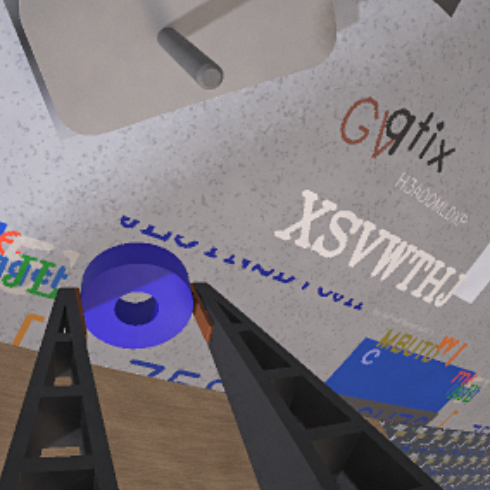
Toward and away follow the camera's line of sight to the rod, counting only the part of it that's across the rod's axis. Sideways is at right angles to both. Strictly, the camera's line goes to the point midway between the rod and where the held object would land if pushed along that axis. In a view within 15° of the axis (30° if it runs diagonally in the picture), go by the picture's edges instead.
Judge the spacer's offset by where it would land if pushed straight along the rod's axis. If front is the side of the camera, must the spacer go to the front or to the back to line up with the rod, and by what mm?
To the front, 33.0 mm.

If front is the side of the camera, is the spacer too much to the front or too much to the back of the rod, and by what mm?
Too much to the back, 33.0 mm.

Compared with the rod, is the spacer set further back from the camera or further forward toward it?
Further back

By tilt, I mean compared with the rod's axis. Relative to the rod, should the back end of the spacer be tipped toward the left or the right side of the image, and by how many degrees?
Toward the right side, 7 degrees

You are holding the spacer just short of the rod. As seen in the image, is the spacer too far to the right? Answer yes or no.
No

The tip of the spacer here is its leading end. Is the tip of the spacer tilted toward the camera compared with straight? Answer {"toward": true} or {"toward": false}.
{"toward": false}

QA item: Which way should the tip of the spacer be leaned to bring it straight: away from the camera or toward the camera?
The tip should be leaned 4° toward the camera.

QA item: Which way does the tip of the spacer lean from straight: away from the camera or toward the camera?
The tip leans 4° away from the camera.
